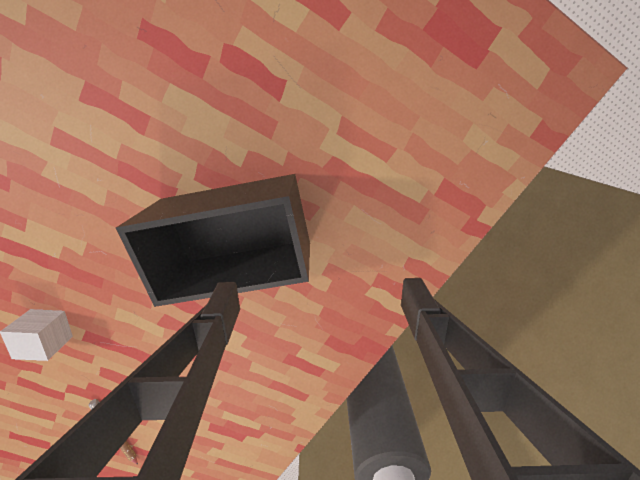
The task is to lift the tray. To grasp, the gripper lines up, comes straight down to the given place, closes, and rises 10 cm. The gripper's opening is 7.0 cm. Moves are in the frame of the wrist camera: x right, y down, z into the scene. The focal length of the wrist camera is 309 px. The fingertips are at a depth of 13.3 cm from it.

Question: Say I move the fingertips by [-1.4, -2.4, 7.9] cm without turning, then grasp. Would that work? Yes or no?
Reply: Yes

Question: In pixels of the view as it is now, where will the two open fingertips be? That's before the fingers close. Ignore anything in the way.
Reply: [248, 239] and [350, 237]

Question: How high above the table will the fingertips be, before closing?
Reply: 3.9 cm
